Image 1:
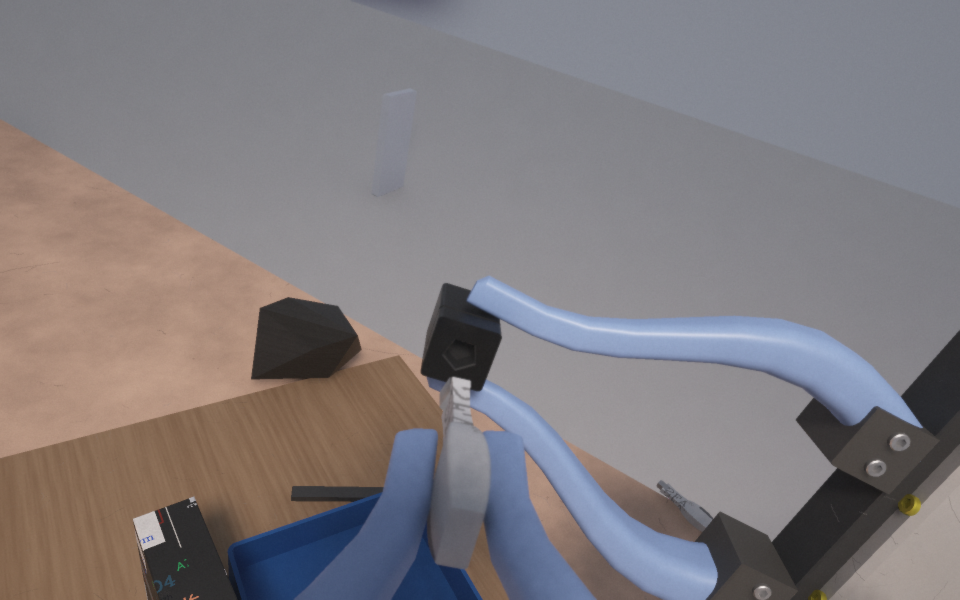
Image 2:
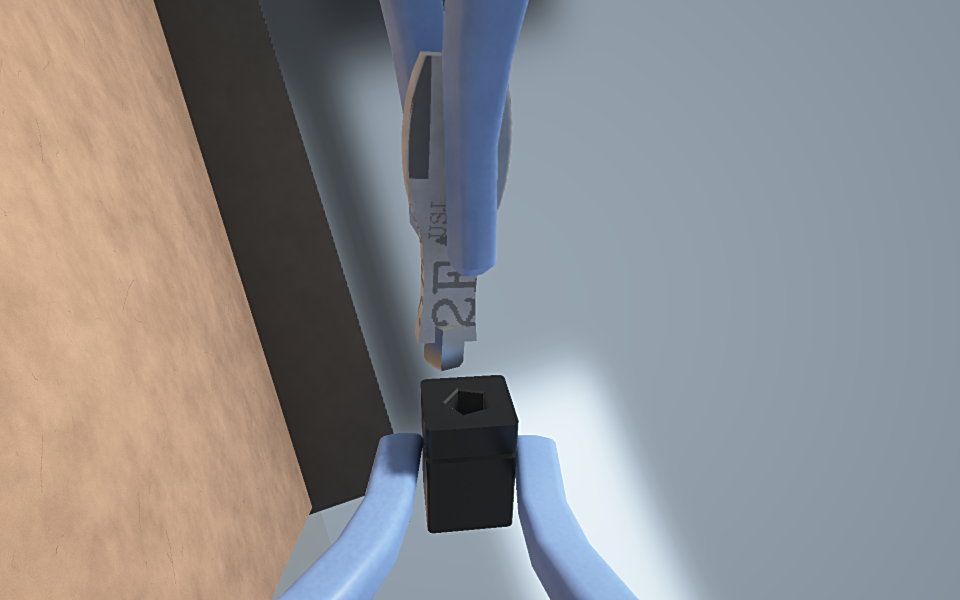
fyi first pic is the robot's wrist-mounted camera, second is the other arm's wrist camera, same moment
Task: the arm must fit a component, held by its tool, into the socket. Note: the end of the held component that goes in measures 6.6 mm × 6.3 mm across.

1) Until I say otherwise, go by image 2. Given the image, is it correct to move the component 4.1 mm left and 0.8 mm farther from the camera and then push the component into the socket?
Not yet. That move goes the wrong way. Swing the component's back end 2.8° left, pivoting on its tip. Turn it 3.6° clockwise, as seen from its back end. Move the component 4.1 mm right and 0.8 mm farther from the camera. Then push it straight in.
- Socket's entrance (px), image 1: (460, 354)
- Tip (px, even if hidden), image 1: (455, 388)
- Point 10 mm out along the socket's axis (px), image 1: (460, 375)
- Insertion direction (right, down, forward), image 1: [0.00, -0.36, 0.93]
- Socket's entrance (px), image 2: (467, 400)
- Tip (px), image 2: (444, 362)
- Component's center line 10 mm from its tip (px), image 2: (446, 309)
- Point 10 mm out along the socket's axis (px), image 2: (468, 351)
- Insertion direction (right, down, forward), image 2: [-0.02, 0.90, 0.45]
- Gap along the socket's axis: 8.4 mm
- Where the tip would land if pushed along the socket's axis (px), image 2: (444, 403)
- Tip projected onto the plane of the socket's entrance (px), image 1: (456, 370)
